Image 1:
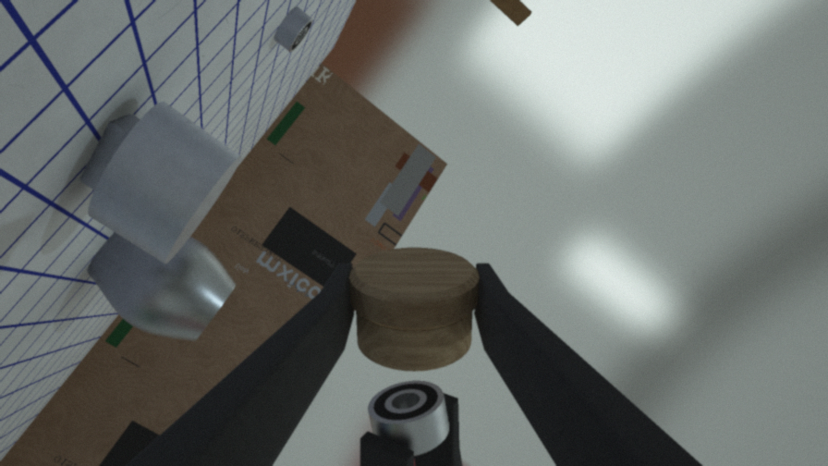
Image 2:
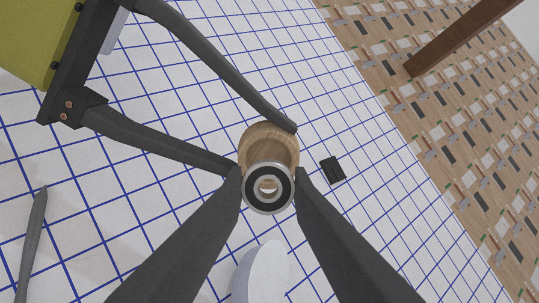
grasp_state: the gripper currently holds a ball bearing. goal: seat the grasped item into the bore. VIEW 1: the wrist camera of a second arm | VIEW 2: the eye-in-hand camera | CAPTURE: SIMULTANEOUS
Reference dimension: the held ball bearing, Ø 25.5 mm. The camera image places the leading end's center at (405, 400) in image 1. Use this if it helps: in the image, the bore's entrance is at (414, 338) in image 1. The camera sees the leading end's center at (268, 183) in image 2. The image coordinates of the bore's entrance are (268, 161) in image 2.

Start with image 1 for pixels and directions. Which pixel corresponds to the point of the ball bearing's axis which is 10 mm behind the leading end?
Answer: (410, 427)
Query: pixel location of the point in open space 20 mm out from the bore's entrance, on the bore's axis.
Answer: (414, 392)
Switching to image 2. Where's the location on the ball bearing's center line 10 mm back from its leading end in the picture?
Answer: (268, 188)
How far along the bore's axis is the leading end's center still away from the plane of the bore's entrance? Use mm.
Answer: 24.4 mm
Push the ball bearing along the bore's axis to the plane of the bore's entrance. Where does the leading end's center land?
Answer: (268, 166)
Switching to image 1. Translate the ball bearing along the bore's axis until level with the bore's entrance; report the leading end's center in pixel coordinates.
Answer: (405, 335)
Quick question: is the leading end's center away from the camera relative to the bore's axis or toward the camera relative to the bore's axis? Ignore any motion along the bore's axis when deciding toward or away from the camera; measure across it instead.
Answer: Away
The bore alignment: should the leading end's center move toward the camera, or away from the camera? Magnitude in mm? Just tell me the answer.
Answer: Toward, 1.8 mm
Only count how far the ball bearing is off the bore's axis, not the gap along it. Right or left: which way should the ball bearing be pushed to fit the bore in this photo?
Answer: It should be pushed to the right.
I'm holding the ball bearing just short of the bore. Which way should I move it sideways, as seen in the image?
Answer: Right.
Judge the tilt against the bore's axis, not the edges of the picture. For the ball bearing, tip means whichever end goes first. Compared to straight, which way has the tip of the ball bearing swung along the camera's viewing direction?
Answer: Away from the camera
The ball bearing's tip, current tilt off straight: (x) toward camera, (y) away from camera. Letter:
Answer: y
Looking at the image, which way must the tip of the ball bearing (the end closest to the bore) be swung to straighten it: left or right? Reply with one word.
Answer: right
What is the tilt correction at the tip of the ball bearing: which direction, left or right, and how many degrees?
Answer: Right, 10°
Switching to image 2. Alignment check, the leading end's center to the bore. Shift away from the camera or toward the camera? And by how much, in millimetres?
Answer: Toward, 3.4 mm
